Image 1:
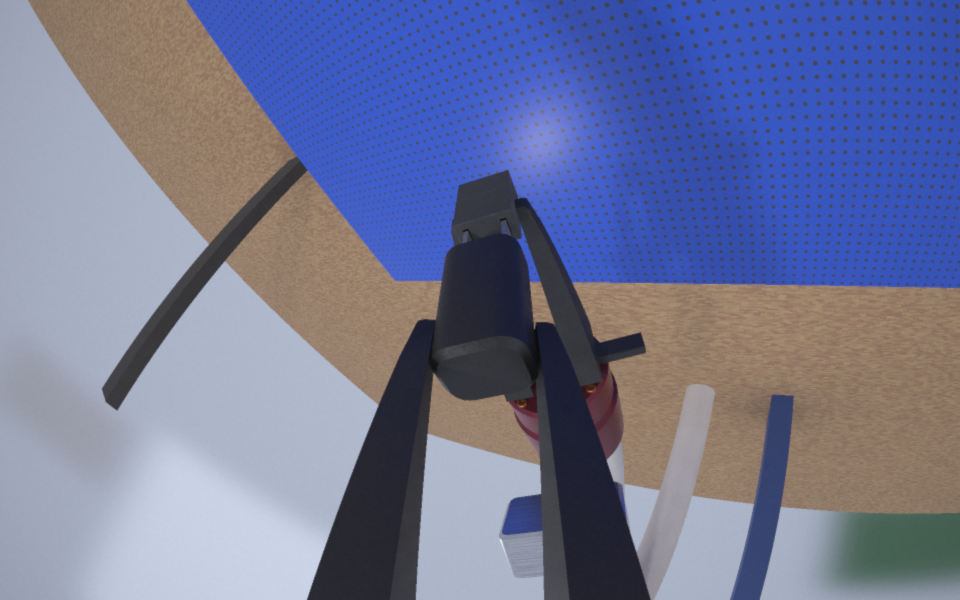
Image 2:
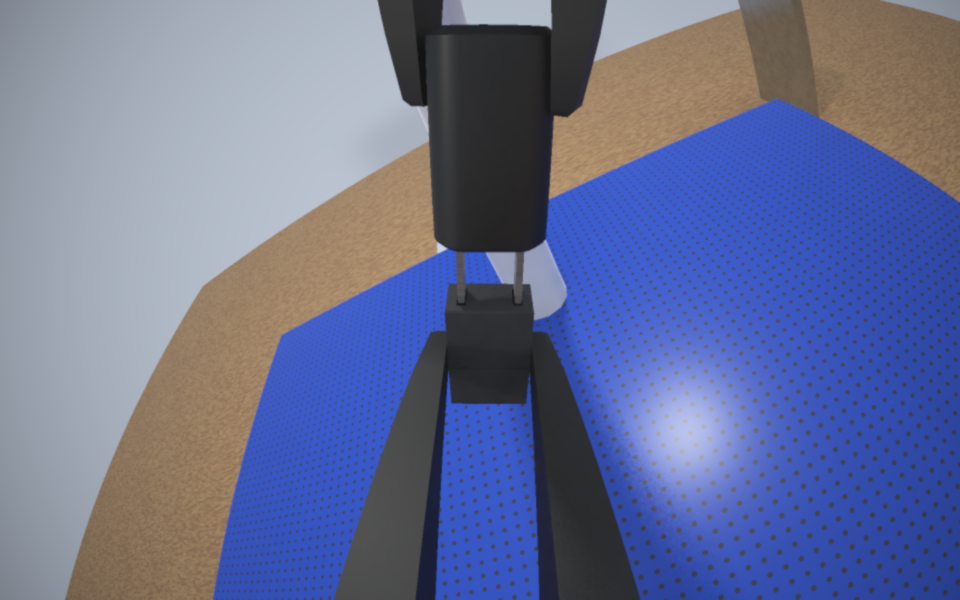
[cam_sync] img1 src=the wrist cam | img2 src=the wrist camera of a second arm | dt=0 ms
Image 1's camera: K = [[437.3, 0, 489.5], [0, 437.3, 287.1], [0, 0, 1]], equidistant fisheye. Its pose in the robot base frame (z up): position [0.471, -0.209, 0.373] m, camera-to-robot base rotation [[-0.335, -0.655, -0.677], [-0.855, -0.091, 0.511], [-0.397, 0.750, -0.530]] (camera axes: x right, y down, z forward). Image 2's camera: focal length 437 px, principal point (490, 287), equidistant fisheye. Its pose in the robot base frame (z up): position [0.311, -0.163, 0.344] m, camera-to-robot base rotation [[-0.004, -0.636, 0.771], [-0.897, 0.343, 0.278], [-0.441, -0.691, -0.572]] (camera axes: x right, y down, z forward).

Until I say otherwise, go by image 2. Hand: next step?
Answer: It's lined up and straight, so push it straight in.

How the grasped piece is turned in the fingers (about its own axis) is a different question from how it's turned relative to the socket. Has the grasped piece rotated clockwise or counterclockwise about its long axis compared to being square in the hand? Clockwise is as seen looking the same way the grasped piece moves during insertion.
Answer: Counterclockwise

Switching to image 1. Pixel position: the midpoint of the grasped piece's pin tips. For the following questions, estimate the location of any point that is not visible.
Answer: (487, 233)

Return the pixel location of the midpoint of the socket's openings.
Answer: (487, 232)

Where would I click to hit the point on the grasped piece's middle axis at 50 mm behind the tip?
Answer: (485, 348)

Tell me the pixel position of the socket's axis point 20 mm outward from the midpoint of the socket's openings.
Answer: (486, 270)

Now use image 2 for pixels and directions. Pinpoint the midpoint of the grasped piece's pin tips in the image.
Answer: (489, 296)

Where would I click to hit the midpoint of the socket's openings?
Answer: (489, 296)

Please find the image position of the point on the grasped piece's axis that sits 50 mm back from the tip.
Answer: (491, 68)

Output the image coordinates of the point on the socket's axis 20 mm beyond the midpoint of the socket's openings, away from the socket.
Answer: (490, 216)

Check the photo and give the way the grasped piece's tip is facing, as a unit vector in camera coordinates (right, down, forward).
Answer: [-0.01, 0.83, 0.55]

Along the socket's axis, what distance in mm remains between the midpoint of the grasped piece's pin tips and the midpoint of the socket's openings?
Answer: 0.2 mm

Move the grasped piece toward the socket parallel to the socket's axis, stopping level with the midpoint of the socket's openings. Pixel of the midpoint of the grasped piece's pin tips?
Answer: (489, 297)

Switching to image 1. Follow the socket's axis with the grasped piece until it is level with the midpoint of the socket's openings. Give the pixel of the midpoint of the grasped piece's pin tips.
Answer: (487, 233)
